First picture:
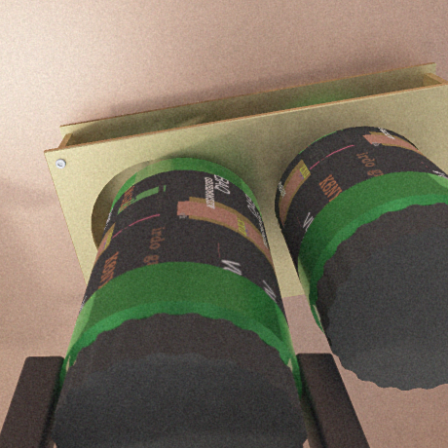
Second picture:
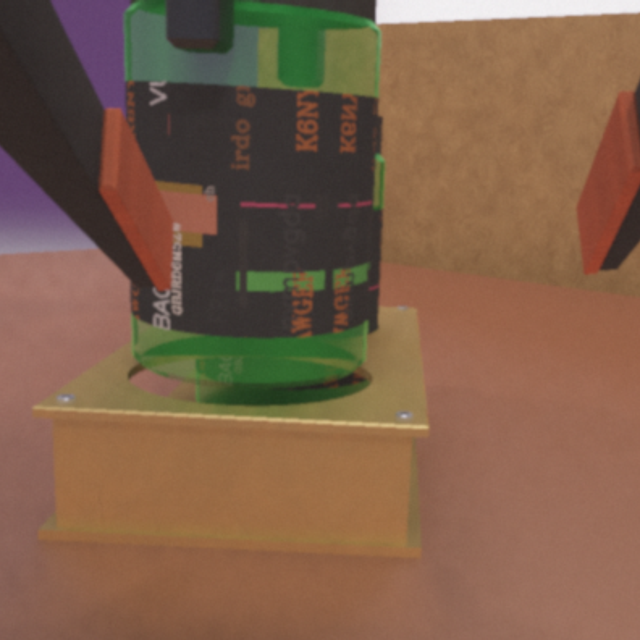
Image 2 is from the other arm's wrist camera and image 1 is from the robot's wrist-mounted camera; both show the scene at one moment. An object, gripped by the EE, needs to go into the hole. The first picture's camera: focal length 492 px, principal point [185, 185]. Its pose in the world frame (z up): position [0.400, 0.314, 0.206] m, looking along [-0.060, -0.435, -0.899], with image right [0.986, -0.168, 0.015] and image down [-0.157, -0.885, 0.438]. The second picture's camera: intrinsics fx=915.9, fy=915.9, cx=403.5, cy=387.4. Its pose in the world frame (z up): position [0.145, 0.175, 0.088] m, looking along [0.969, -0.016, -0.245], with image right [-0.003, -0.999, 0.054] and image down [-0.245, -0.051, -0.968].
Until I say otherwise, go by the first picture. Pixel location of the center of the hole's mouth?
[166, 228]
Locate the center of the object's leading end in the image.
[185, 225]
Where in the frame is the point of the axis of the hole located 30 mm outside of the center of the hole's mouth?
[165, 271]
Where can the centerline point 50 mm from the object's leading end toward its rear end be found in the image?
[182, 307]
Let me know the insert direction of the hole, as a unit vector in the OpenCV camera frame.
[-0.02, -0.44, 0.90]
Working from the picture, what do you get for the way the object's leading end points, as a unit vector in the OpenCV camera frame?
[0.02, -0.45, 0.89]
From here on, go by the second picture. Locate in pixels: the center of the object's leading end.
[251, 358]
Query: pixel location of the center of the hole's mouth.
[252, 373]
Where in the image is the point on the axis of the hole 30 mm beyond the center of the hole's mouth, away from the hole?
[254, 258]
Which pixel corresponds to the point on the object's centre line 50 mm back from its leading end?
[253, 167]
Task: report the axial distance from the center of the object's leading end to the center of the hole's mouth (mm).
2.3 mm
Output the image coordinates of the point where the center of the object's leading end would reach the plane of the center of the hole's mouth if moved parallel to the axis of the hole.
[251, 366]
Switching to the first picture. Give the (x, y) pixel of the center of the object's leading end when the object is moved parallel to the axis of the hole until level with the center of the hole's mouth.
[185, 222]
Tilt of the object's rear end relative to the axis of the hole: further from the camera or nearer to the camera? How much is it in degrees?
further, 1°
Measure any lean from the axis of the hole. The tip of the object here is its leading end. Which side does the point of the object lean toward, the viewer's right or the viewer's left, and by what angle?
The viewer's right, 2°
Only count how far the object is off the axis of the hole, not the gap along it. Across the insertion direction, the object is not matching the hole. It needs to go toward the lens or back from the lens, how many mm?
Back from the lens, 3.0 mm.
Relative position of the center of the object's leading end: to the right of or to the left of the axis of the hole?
right
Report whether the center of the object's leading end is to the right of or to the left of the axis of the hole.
right
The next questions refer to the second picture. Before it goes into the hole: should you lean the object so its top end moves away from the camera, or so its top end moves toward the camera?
away
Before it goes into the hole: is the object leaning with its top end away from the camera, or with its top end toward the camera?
toward
